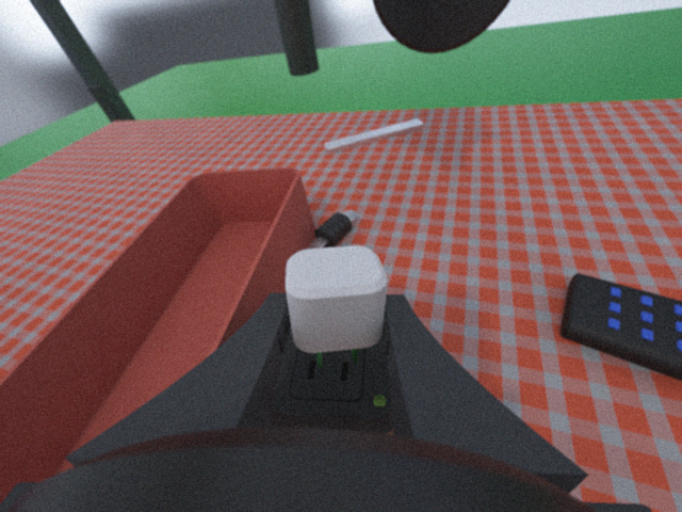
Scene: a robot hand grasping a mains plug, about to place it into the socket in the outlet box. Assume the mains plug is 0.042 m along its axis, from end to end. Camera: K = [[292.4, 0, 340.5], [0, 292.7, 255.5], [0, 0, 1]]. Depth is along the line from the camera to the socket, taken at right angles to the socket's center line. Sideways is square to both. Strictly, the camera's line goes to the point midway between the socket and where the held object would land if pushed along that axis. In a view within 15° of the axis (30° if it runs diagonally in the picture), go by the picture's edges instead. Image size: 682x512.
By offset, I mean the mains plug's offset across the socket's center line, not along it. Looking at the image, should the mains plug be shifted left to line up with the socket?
Yes
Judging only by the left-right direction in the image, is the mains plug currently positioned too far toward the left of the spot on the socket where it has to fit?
No
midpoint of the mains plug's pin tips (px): (337, 359)
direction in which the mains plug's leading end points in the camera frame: [0.01, 0.84, 0.54]
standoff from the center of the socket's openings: 6.4 mm
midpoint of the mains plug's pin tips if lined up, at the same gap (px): (324, 362)
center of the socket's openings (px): (328, 369)
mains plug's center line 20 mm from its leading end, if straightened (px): (326, 331)
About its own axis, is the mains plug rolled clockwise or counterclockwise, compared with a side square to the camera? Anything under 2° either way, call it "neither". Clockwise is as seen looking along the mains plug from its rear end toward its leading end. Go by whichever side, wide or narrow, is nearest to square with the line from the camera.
counterclockwise
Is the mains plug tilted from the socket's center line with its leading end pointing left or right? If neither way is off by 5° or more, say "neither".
left
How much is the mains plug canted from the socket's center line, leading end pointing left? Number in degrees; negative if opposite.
12.2
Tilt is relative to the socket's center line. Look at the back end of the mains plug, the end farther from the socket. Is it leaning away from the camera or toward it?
Away
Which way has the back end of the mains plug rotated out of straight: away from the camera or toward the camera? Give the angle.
Away from the camera, 8.8°
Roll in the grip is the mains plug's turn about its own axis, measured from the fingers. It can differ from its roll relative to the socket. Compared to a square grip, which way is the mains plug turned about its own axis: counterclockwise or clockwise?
counterclockwise
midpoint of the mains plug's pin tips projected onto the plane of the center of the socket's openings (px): (339, 366)
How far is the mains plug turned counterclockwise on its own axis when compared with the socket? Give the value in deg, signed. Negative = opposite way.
13.4
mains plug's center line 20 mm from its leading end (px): (336, 319)
